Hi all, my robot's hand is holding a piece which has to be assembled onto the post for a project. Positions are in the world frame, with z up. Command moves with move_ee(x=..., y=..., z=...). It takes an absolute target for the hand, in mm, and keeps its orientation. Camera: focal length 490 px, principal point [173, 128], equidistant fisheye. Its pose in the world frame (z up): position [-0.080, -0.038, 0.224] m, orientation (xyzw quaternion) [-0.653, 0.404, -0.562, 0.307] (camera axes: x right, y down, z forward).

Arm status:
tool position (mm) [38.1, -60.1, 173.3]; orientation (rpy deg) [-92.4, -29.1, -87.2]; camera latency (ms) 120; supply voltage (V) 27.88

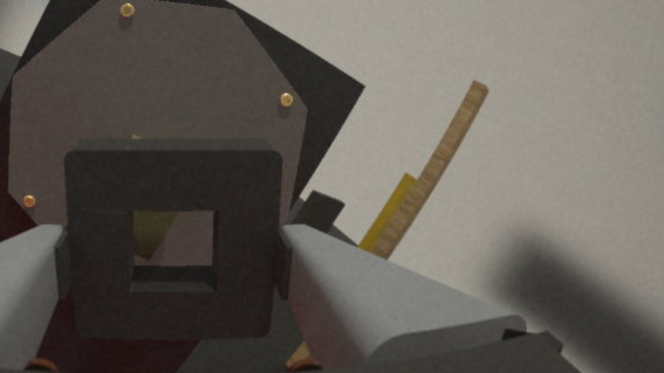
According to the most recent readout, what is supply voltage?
27.88 V
